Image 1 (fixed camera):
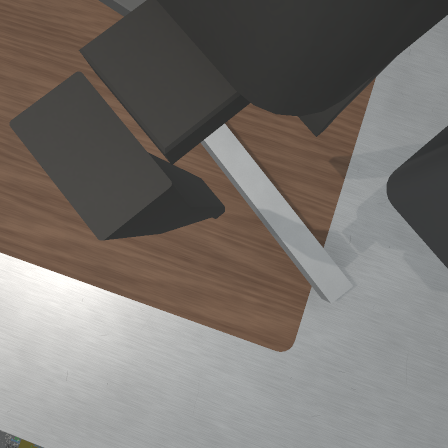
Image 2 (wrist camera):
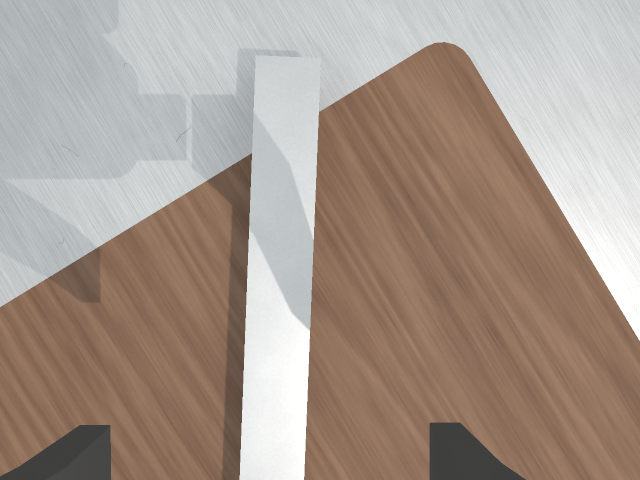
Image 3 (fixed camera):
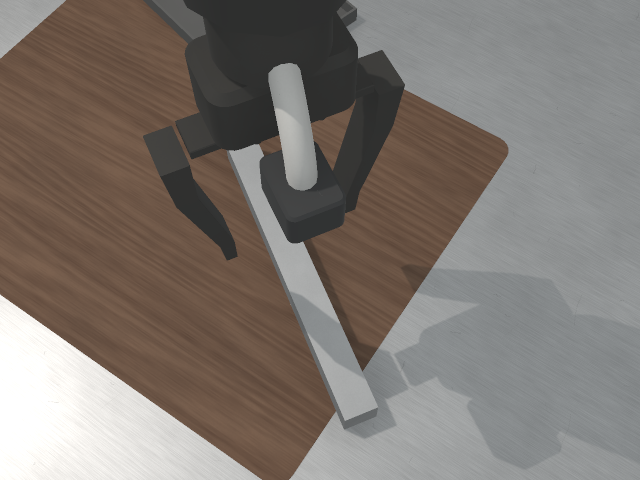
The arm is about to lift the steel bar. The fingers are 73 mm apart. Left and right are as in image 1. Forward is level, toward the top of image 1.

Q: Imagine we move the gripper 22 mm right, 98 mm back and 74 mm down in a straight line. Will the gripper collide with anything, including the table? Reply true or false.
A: true
